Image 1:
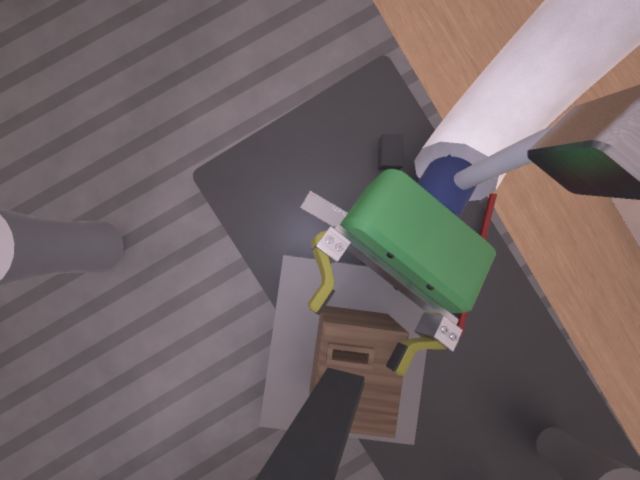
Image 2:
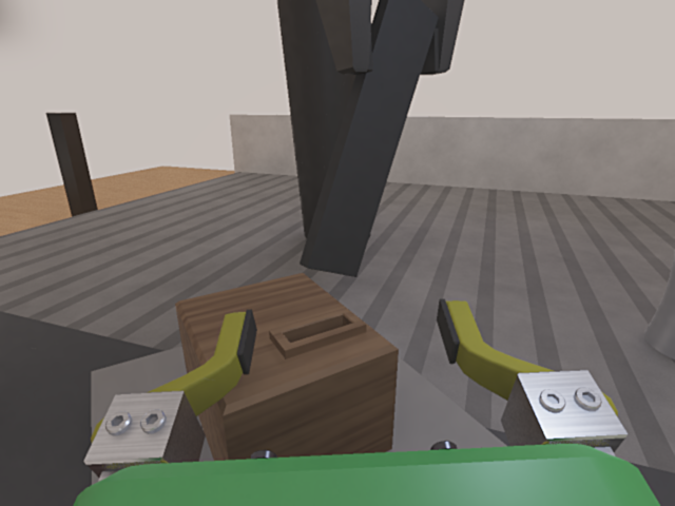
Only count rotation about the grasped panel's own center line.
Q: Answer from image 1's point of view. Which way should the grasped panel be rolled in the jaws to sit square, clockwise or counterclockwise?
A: Counterclockwise
